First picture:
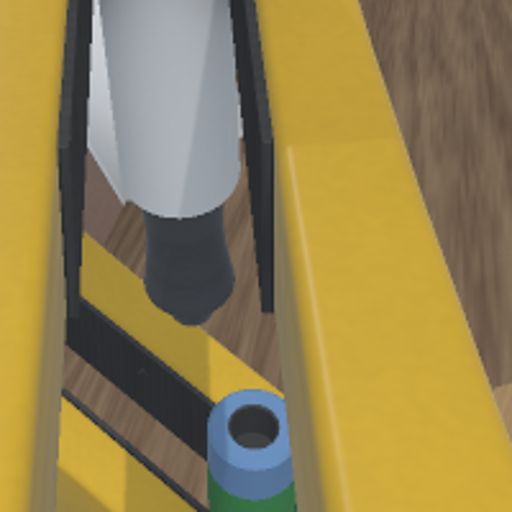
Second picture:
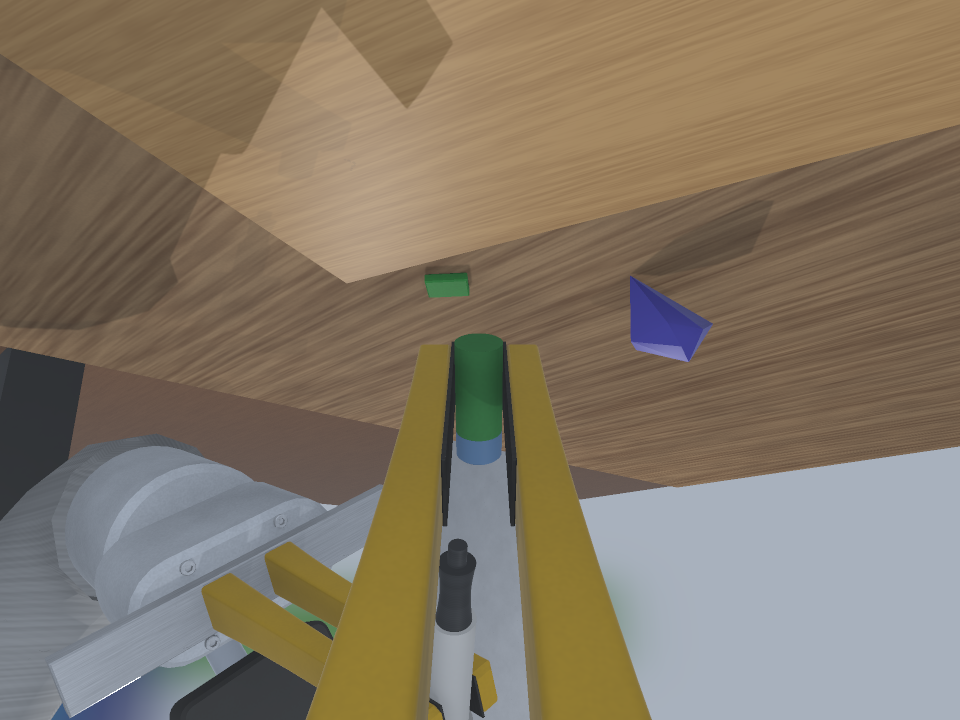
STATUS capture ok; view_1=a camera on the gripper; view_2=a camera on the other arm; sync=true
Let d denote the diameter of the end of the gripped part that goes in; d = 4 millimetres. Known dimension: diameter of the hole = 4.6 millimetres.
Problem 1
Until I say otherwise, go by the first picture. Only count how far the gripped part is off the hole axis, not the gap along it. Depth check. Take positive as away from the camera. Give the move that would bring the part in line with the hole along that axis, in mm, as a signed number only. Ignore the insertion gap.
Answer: +0.6
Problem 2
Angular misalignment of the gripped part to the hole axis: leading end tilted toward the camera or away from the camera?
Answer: away
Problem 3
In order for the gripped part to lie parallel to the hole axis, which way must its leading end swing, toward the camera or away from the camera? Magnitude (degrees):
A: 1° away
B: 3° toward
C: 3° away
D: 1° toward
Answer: B
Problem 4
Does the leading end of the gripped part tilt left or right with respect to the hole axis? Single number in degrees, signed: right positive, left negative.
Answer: 2
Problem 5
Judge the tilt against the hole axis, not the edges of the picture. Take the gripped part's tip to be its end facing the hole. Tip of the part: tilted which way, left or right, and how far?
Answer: 2° to the right
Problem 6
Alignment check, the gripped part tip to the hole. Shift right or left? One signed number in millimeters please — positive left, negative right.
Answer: -5.8
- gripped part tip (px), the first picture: (191, 308)
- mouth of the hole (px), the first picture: (253, 426)
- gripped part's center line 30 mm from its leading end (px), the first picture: (173, 89)
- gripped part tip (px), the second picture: (458, 544)
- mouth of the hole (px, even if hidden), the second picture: (478, 453)
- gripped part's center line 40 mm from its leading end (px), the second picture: (449, 682)
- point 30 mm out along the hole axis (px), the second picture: (479, 571)
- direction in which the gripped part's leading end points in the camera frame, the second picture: [0.06, -0.91, -0.42]
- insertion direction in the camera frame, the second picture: [0.00, -0.91, -0.42]
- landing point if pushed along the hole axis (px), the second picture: (456, 464)
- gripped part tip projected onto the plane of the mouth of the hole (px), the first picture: (193, 431)
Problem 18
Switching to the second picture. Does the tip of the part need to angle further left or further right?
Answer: Further left
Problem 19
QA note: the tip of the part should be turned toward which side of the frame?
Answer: Left
